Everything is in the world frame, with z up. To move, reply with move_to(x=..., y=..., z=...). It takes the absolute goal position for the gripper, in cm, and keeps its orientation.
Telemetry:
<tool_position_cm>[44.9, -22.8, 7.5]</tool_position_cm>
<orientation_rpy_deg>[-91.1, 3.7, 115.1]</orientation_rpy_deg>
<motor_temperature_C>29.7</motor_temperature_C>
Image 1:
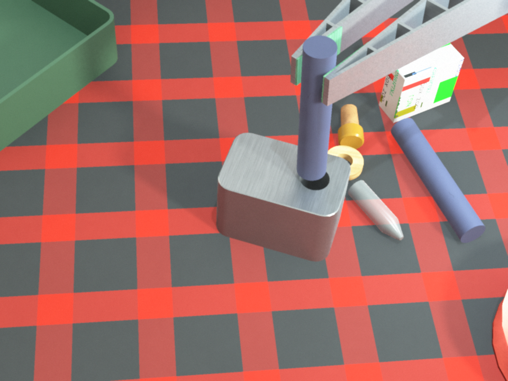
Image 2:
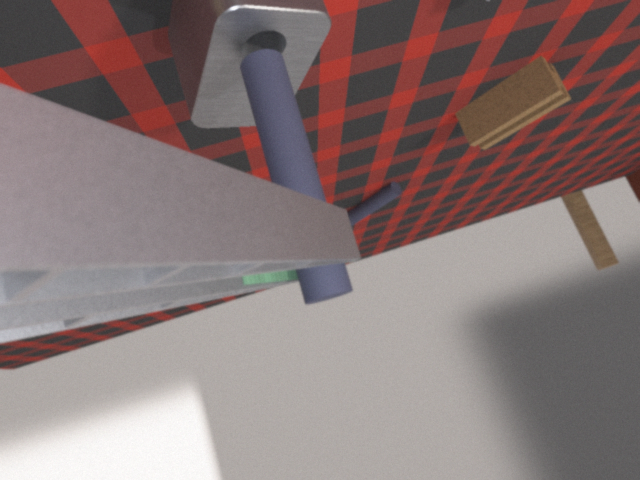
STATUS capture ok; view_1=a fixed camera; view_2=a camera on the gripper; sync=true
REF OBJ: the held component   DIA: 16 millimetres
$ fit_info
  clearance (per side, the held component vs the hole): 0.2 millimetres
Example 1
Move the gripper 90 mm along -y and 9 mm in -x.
move_to(x=44.0, y=-31.8, z=7.5)

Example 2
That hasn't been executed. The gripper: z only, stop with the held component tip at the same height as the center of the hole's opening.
move_to(x=44.9, y=-22.8, z=7.0)
